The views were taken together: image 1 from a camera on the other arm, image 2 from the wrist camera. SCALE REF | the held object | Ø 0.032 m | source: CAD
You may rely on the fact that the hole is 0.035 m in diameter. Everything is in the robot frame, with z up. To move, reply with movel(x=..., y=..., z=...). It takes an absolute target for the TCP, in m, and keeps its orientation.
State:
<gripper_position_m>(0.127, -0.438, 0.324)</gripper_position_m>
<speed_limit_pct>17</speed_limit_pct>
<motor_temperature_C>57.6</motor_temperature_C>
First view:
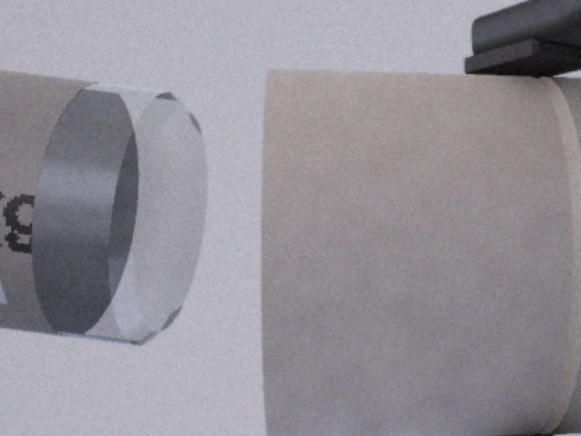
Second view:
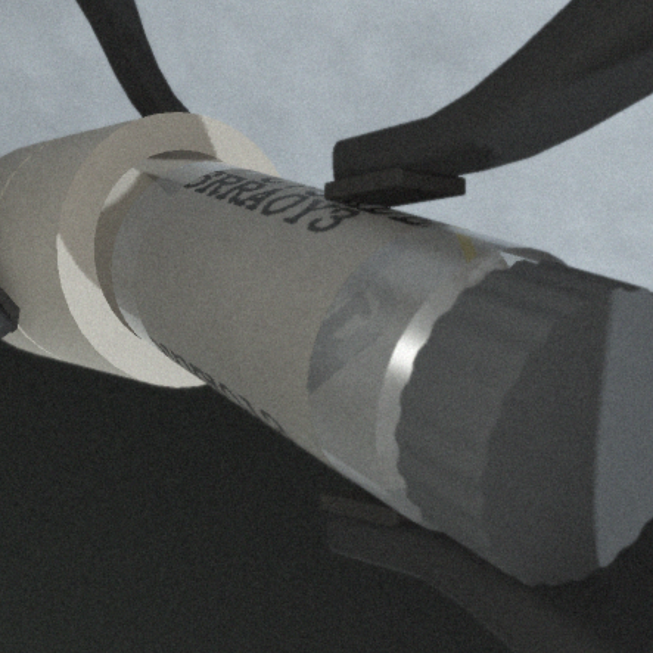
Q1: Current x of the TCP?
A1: 0.127
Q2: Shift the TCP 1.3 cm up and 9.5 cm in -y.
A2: movel(x=0.127, y=-0.533, z=0.337)
